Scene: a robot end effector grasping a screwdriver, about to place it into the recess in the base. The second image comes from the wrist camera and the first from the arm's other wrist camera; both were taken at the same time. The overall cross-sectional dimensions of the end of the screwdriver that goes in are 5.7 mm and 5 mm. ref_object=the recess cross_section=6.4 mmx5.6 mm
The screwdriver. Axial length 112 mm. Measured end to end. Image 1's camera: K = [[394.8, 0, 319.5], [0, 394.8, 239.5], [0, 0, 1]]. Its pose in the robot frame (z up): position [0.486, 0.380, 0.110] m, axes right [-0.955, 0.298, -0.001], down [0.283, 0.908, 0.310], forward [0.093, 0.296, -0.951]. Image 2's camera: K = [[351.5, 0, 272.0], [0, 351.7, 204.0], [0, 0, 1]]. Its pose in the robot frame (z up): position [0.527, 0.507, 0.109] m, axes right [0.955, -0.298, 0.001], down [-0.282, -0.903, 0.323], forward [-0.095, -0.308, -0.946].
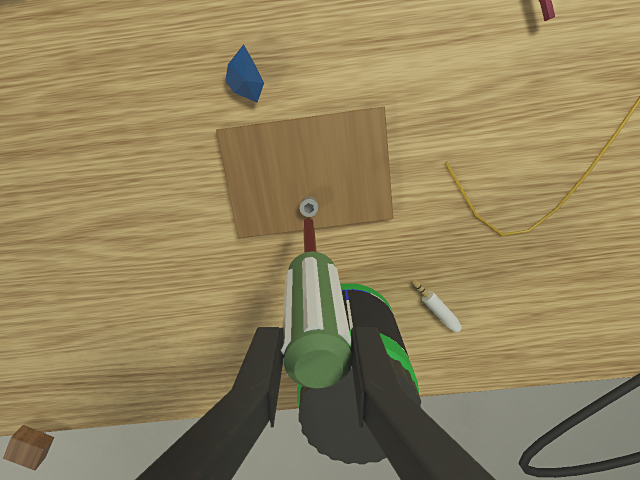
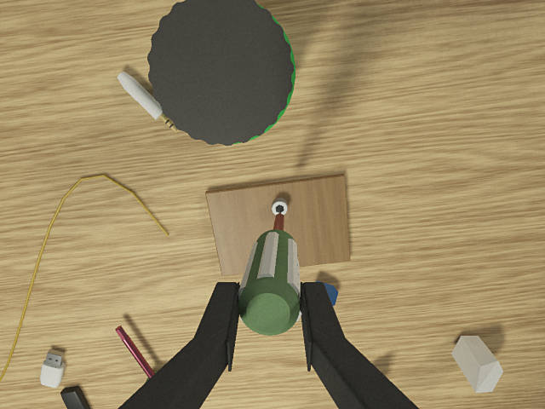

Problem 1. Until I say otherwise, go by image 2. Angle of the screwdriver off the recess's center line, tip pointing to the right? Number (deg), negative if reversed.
3

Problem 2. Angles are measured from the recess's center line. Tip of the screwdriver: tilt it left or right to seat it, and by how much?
Left by 3°

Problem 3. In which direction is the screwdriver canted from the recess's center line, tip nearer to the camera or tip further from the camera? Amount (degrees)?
further, 6°

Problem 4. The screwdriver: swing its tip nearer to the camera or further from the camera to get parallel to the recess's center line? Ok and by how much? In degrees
nearer, 6°

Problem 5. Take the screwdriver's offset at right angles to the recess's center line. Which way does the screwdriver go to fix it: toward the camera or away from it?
Away from the camera, 3 mm.

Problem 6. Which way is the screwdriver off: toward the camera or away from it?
Toward the camera, 3 mm.

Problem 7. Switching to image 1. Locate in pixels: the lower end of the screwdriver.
(308, 222)

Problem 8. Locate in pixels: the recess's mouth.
(308, 208)

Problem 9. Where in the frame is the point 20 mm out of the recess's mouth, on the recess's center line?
(307, 217)

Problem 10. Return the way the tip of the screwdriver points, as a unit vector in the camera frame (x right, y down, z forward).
[-0.05, -0.40, 0.91]

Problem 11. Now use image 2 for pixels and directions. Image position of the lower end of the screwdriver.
(279, 217)

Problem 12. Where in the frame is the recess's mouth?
(279, 208)

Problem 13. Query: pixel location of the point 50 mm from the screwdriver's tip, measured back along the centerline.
(276, 244)

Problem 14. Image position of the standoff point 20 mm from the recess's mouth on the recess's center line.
(280, 219)

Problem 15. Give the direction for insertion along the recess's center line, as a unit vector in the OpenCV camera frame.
[0.00, -0.32, 0.95]

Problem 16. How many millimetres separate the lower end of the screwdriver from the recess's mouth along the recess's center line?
22 mm

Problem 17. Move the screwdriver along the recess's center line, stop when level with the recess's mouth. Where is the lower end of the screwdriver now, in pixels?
(279, 205)

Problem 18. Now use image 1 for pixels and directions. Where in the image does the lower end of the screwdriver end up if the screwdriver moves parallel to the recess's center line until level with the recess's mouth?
(309, 212)

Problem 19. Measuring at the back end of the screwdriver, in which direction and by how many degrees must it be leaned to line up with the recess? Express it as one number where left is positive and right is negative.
+3°

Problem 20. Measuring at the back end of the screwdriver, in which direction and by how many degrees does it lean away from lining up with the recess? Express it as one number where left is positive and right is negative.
-3°
